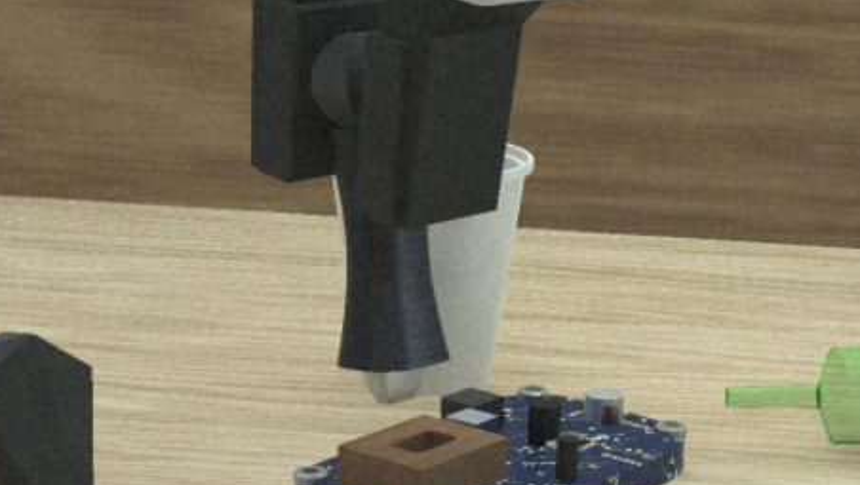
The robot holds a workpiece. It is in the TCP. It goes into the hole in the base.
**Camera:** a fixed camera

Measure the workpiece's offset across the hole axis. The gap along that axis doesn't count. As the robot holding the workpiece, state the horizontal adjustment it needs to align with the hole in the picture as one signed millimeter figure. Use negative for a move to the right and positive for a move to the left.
-4.9 mm
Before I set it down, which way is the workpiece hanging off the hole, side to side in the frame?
Left
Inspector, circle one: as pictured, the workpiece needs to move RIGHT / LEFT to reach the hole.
Right
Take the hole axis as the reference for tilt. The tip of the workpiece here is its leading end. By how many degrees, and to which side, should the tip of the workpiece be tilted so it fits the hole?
4° to the left
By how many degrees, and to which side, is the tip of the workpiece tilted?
4° to the right
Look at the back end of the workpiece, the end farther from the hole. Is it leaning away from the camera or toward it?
Away
